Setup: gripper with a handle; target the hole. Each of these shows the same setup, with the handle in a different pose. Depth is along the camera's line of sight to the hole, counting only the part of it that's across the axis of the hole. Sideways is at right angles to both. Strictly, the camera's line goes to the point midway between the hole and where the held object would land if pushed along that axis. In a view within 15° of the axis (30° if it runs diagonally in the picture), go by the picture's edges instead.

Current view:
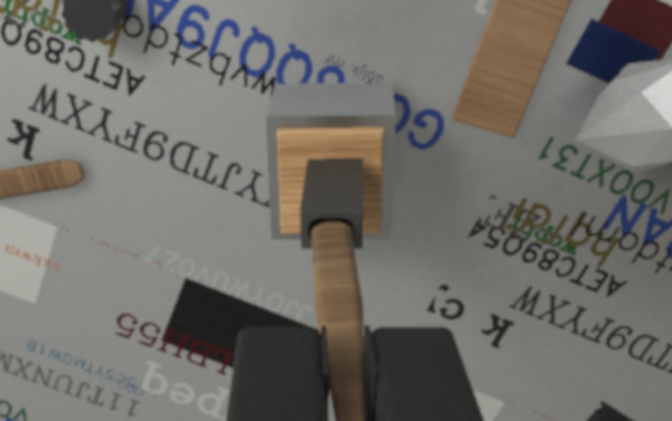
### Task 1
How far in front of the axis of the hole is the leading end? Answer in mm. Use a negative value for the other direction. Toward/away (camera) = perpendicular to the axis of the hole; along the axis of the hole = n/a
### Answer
2.1
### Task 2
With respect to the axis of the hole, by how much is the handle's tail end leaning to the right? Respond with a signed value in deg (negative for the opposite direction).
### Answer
3
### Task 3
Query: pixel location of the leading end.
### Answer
(330, 227)
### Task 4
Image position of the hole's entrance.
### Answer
(331, 230)
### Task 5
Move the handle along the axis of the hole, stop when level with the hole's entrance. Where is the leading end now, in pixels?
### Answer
(331, 222)
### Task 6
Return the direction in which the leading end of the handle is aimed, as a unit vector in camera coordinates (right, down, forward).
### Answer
[0.00, -0.46, 0.89]

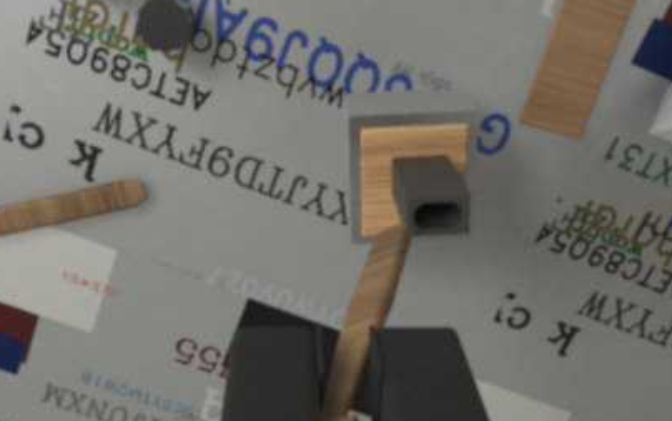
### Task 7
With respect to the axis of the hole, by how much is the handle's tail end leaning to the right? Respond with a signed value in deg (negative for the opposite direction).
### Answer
-10
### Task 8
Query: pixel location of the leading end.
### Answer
(396, 229)
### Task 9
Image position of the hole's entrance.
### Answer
(438, 215)
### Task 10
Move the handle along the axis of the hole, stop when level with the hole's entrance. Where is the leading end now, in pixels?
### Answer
(394, 226)
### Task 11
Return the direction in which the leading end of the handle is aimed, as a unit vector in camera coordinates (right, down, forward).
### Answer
[0.20, -0.45, 0.87]
